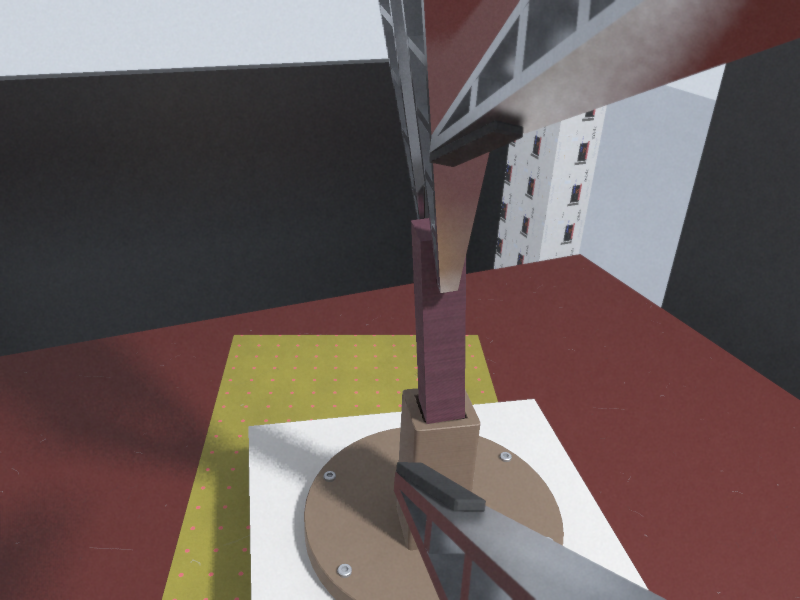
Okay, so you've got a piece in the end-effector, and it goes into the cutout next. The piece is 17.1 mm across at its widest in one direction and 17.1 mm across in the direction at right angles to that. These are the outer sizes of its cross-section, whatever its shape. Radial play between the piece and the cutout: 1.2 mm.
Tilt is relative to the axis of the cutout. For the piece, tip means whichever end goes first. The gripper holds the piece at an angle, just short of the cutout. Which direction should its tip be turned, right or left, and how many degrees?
Left, 5 degrees
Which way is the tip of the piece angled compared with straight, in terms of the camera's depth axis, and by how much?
Away from the camera, 5°
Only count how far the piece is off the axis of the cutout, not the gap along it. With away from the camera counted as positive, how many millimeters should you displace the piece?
3.1 mm
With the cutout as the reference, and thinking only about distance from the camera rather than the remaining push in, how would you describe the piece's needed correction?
Further from the camera
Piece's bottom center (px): [441, 407]
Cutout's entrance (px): [440, 406]
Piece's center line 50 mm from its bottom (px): [439, 316]
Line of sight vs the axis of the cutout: 52 deg
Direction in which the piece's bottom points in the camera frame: [0.06, 0.83, 0.55]
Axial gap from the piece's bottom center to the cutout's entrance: 1.5 mm
